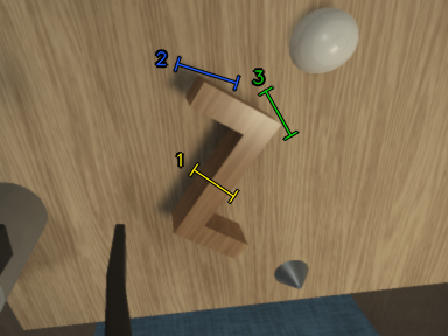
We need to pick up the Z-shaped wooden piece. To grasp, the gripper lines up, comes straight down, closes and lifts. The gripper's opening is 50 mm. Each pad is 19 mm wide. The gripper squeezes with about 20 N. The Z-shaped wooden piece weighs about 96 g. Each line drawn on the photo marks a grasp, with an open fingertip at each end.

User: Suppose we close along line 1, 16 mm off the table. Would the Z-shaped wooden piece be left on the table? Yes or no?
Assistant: No
